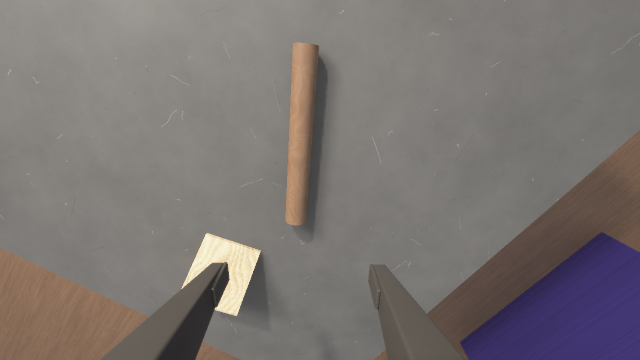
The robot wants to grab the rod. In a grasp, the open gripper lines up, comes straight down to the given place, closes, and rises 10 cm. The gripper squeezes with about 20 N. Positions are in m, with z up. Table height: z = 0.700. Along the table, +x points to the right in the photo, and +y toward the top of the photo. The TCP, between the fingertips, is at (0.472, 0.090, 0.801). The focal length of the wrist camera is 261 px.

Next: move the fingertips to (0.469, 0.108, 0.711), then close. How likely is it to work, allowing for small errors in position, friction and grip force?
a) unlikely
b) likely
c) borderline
c

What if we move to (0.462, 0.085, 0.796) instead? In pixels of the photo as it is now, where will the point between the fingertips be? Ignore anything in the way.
(282, 272)

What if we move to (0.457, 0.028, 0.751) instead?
(286, 291)

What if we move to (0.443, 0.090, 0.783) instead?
(253, 252)

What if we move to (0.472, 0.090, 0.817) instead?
(296, 293)

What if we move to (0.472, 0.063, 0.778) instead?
(301, 279)

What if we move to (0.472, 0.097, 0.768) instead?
(302, 230)

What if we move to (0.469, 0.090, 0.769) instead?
(296, 239)

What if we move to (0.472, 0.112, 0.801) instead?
(297, 239)
